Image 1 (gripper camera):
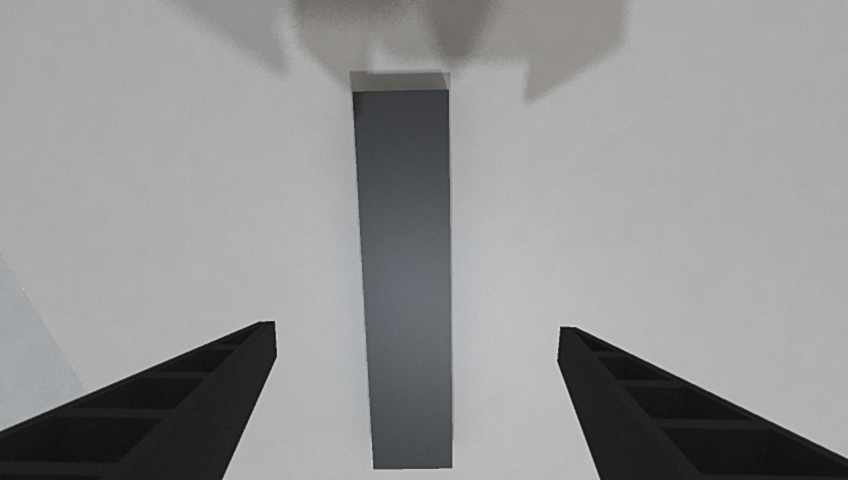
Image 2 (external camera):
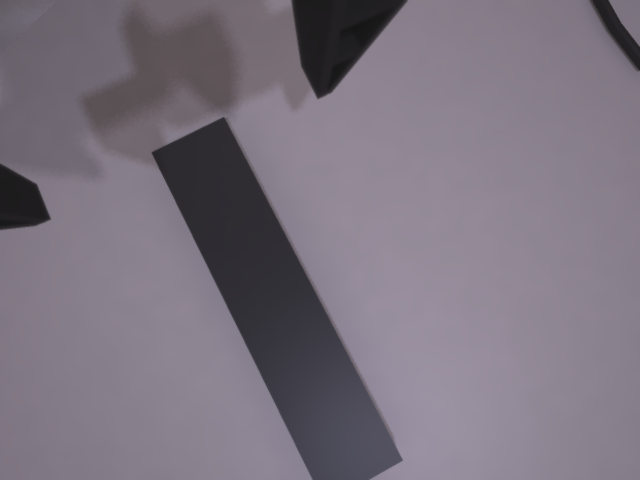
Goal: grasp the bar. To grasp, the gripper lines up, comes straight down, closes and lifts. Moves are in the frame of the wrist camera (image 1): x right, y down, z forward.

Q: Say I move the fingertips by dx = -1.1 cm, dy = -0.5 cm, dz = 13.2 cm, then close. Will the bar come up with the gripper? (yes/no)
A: yes

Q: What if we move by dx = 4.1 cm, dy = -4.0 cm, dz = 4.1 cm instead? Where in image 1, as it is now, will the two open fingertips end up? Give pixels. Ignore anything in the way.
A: (440, 187) and (654, 191)

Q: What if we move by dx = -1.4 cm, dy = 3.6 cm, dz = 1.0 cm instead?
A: (233, 469) and (495, 474)

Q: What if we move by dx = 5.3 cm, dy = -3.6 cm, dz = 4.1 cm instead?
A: (479, 201) and (695, 205)

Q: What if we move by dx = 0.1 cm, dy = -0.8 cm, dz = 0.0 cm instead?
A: (278, 306) and (560, 311)
